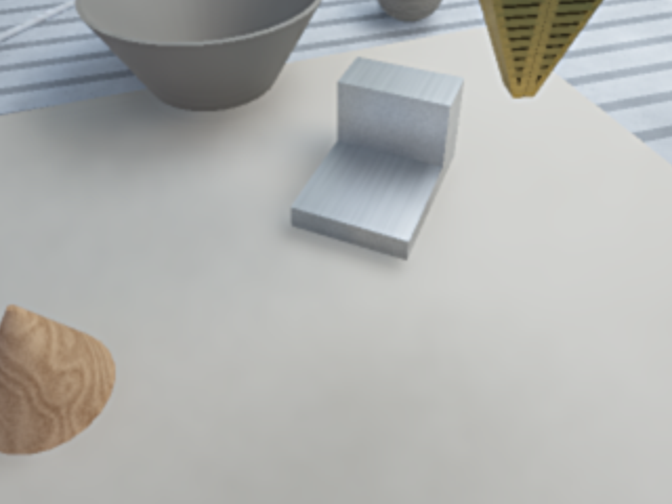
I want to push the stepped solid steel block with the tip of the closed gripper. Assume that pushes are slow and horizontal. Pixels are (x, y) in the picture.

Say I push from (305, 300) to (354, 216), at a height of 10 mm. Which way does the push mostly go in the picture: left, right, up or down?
up

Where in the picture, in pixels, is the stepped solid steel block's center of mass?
(388, 144)

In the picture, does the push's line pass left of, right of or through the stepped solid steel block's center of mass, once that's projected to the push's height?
Through it

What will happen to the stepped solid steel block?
It slides along with almost no turn.
